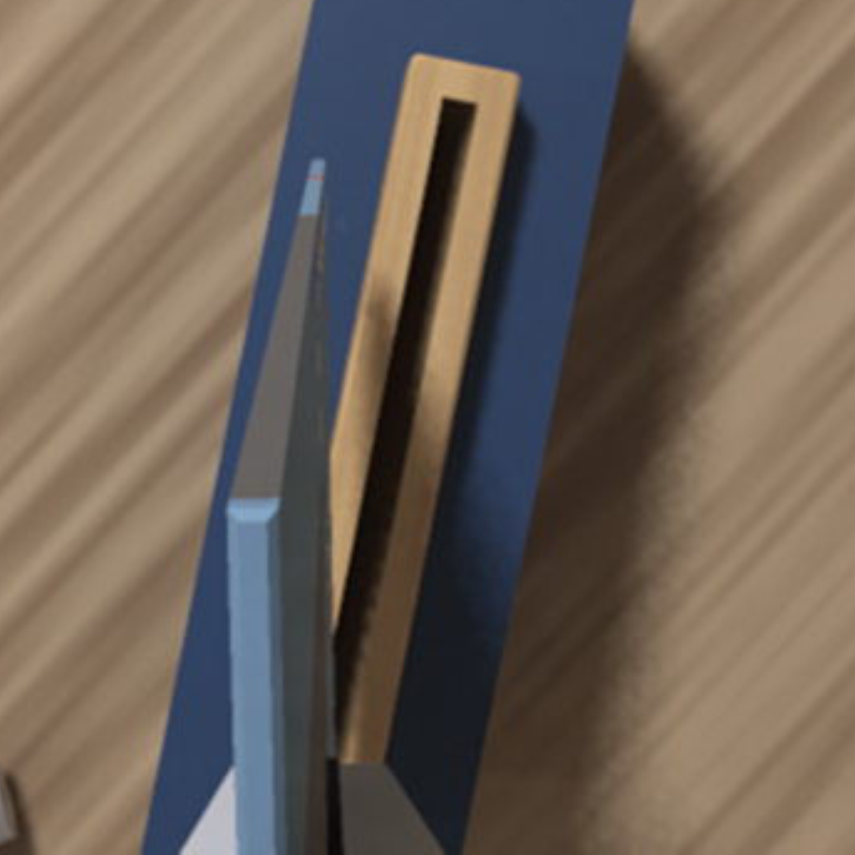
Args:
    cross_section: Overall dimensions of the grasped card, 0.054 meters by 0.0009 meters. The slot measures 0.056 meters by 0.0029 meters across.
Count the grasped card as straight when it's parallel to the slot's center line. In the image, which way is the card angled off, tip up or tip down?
Tip up
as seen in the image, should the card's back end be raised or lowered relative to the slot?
it should be raised.
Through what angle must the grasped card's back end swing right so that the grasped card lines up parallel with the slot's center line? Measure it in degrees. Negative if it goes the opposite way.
1
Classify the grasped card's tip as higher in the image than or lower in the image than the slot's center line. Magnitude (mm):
5 mm lower
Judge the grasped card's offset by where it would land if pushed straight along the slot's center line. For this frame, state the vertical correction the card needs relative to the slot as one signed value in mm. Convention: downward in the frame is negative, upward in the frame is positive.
+5 mm
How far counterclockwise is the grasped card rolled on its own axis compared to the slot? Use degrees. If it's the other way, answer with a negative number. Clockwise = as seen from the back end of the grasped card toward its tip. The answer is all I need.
12
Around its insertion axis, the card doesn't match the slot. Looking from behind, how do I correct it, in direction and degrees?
Clockwise by 12°
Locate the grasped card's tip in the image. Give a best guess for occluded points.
(325, 525)
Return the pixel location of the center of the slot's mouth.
(390, 447)
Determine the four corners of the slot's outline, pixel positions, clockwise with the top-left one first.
(442, 96), (478, 103), (337, 799), (301, 791)
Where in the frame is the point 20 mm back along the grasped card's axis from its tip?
(322, 623)
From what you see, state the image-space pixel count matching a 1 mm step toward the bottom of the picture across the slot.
12.7
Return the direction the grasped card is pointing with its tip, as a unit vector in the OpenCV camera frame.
[0.03, -0.13, 0.99]
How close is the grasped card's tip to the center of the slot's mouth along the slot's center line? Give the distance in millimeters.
Can't tell exactly from nearly end-on: about 0 to 10 mm. A look from the side would settle it.
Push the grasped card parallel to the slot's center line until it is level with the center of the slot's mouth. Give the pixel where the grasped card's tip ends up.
(323, 508)
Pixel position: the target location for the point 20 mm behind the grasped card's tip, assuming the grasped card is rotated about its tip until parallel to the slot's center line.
(330, 578)
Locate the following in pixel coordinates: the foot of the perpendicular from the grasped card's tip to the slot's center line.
(396, 459)
